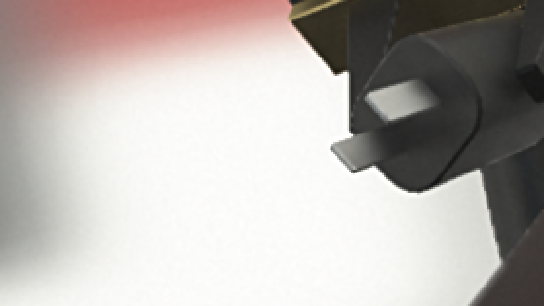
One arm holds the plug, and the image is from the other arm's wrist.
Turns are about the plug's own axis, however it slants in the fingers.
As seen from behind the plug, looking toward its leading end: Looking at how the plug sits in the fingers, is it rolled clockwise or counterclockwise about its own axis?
Clockwise
